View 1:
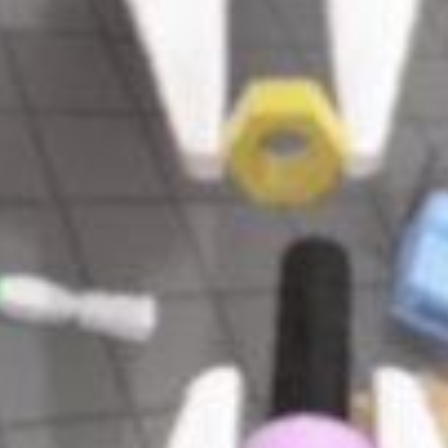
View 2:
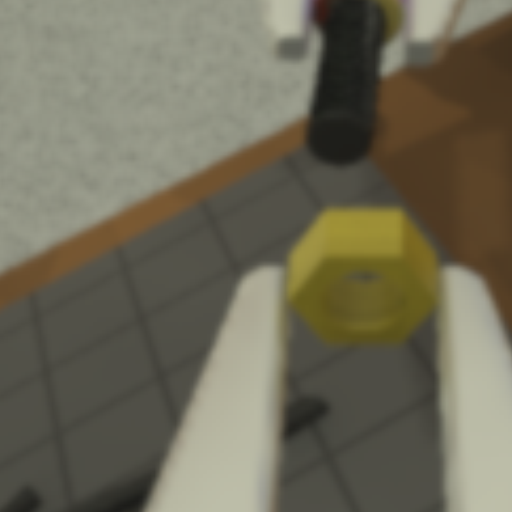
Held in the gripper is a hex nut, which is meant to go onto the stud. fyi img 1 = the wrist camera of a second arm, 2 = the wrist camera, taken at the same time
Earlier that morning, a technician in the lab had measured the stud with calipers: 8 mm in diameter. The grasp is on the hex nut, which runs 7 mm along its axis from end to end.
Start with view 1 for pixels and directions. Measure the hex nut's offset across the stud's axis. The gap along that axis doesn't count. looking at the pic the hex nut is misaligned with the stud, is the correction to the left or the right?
to the right
